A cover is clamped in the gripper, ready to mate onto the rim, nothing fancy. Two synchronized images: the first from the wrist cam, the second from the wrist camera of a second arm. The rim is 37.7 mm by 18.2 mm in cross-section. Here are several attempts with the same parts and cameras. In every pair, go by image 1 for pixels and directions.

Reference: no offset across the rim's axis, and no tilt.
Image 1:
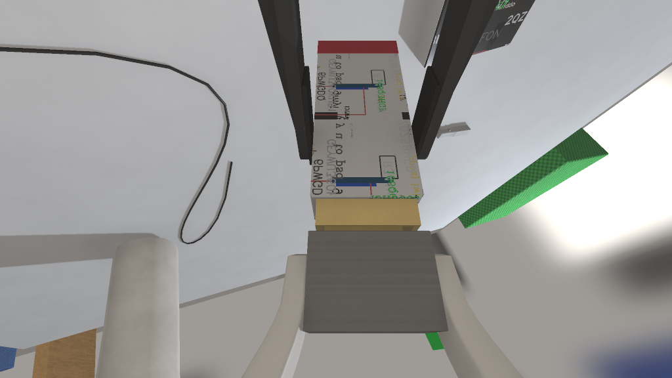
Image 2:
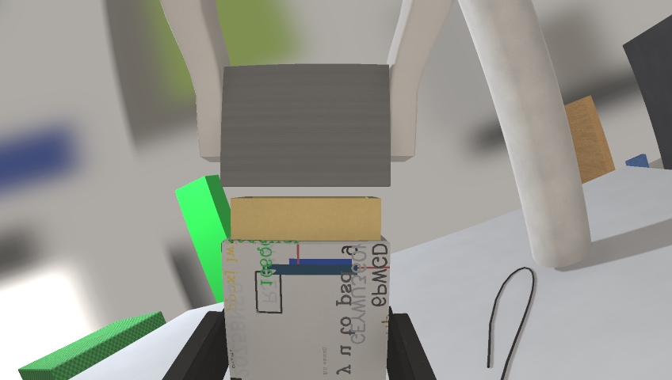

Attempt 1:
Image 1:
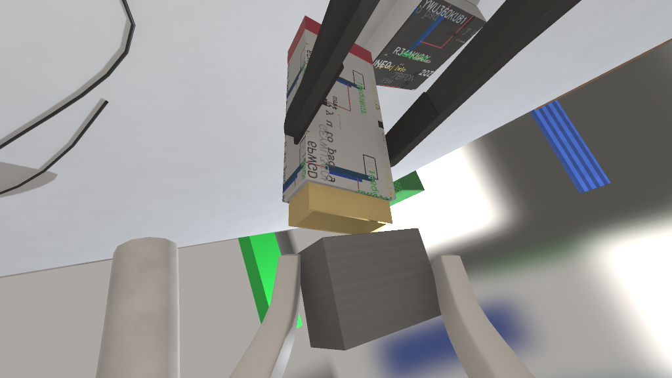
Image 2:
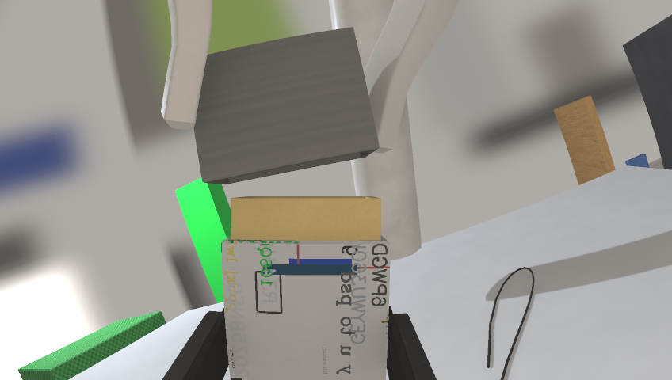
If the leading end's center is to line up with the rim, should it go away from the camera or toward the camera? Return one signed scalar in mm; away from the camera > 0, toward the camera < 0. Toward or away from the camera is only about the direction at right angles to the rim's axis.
2.5

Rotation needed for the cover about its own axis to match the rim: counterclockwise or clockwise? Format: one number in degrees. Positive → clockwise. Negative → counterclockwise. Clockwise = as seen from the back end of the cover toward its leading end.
2.7

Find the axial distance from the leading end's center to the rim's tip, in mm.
7.6 mm

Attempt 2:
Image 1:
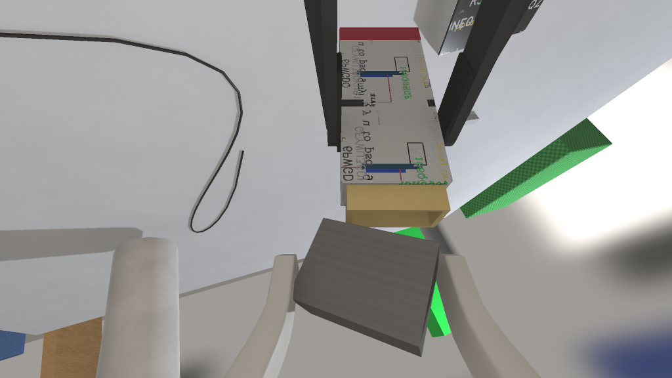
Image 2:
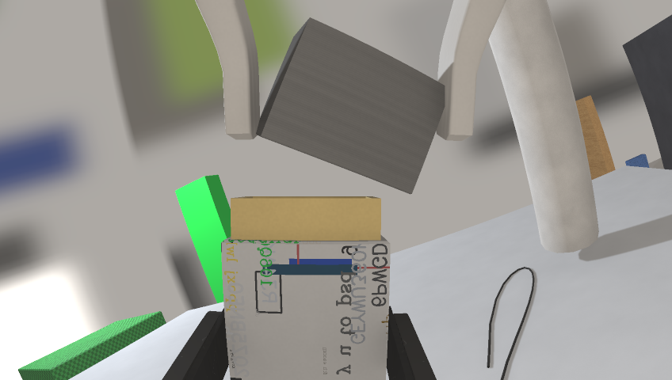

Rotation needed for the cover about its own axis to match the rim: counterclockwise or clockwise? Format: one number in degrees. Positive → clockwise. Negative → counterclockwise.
17.4

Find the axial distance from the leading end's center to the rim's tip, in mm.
9.4 mm

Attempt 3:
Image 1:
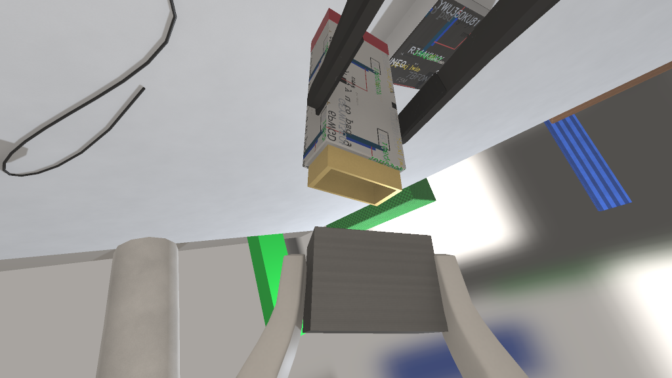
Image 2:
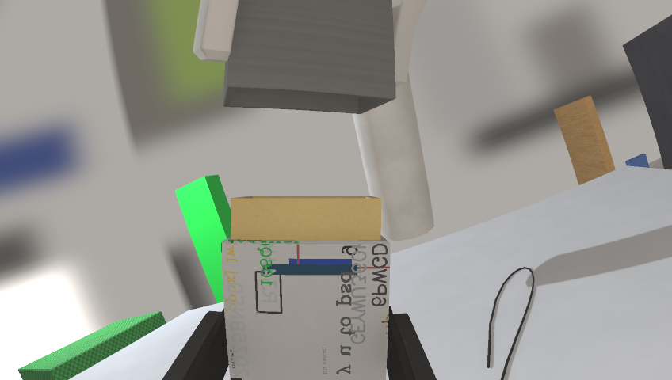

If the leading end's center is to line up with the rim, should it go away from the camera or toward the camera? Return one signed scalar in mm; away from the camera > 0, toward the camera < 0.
3.5

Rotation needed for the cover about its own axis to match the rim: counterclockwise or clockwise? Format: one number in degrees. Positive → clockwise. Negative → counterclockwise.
18.5

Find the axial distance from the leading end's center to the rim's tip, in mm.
25.2 mm
